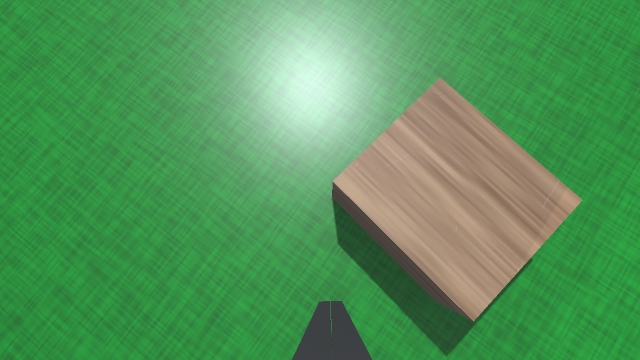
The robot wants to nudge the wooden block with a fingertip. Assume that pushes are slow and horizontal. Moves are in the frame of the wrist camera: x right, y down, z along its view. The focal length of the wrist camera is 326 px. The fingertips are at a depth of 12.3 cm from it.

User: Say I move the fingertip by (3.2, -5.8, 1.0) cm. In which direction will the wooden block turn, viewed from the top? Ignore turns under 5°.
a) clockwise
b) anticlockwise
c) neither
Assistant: a
